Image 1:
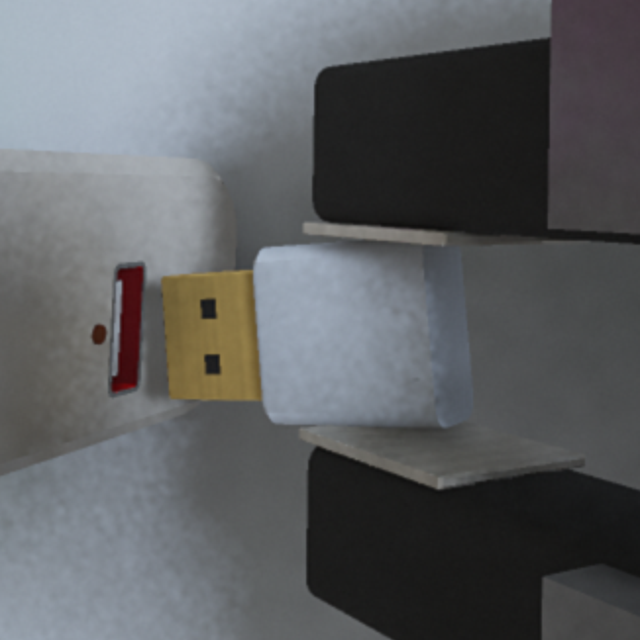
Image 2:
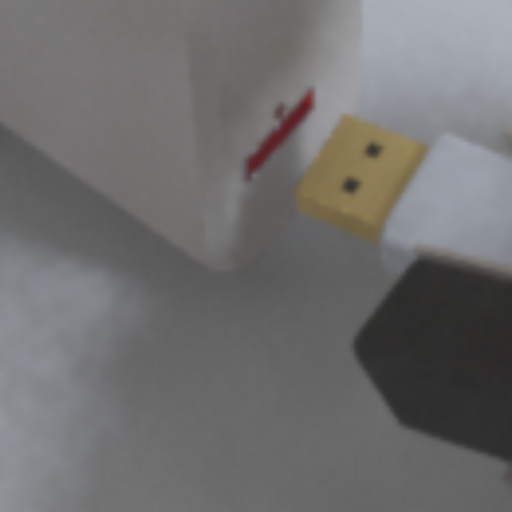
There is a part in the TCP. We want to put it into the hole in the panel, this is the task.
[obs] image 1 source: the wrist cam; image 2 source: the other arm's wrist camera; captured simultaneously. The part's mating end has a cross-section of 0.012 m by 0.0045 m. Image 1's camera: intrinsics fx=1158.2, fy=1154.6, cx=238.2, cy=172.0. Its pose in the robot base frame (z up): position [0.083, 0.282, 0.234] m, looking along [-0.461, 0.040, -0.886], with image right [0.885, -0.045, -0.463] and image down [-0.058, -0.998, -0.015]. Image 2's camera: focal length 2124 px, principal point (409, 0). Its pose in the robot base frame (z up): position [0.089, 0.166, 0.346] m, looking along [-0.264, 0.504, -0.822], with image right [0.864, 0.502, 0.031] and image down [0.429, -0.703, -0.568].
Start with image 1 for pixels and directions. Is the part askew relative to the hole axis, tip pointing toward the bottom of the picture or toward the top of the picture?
Down
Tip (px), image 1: (177, 335)
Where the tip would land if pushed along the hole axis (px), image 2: (279, 134)
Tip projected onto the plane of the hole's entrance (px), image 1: (126, 328)
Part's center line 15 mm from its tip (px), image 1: (306, 332)
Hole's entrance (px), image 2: (279, 134)
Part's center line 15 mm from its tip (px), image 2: (436, 208)
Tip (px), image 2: (320, 161)
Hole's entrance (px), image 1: (127, 328)
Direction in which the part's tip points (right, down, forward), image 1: [-0.82, 0.10, 0.57]
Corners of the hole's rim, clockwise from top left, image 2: (312, 86), (312, 109), (246, 183), (244, 161)
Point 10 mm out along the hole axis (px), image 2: (348, 180)
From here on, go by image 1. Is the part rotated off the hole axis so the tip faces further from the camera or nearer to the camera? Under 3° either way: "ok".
Further
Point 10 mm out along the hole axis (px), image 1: (213, 340)
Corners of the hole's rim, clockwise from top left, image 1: (116, 268), (143, 265), (137, 386), (110, 393)
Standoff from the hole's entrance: 6 mm
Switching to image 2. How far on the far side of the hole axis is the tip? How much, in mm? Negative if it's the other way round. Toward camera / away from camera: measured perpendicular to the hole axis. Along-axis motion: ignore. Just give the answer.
0
